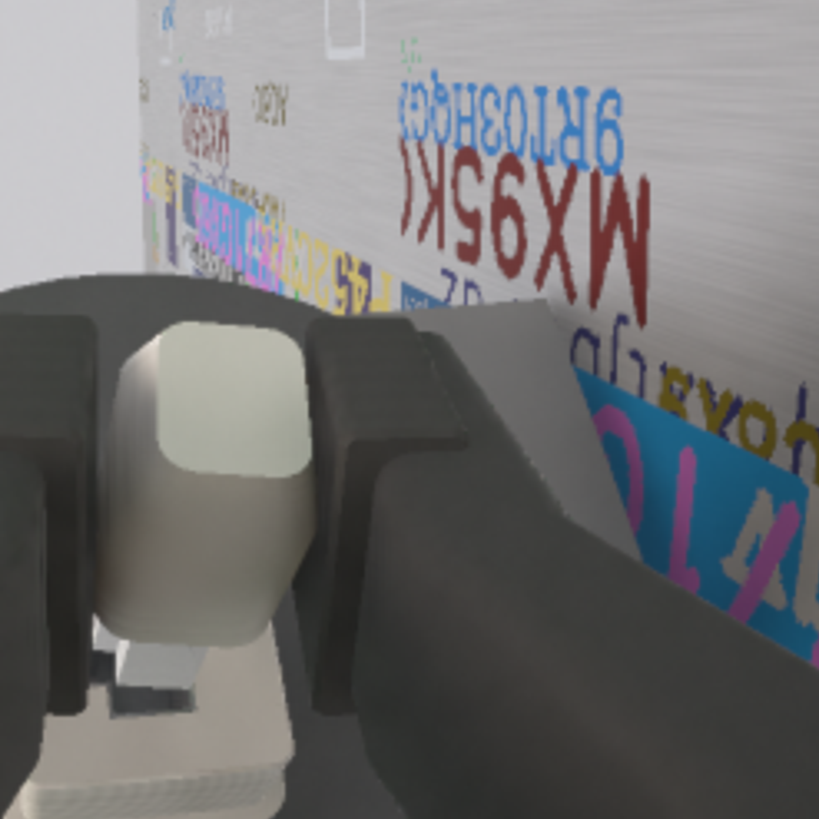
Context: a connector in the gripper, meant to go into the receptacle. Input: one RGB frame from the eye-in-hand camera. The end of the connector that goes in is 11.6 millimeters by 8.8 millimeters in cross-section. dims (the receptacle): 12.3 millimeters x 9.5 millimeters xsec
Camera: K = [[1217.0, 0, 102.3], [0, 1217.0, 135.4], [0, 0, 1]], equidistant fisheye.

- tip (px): (153, 630)
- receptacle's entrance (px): (145, 651)
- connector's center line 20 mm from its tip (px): (191, 521)
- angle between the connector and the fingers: 64 degrees
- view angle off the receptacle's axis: 21 degrees
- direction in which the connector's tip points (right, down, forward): [-0.11, 0.75, 0.66]
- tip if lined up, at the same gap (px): (150, 630)
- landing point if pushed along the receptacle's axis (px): (148, 652)
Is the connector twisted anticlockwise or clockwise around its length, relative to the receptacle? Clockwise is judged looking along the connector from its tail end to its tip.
clockwise
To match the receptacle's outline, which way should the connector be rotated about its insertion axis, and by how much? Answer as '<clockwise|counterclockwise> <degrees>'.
counterclockwise 8
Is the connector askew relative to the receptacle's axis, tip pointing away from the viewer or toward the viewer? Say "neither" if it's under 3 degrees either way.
toward
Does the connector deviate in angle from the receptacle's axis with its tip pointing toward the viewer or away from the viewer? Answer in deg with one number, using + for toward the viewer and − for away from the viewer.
5
